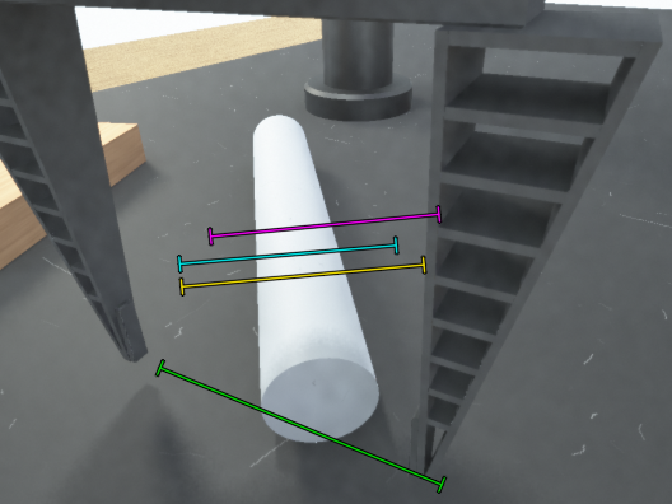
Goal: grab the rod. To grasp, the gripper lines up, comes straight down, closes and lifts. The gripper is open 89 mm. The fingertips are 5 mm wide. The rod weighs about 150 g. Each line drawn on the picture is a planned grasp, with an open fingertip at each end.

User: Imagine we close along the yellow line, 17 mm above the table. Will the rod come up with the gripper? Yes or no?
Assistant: Yes
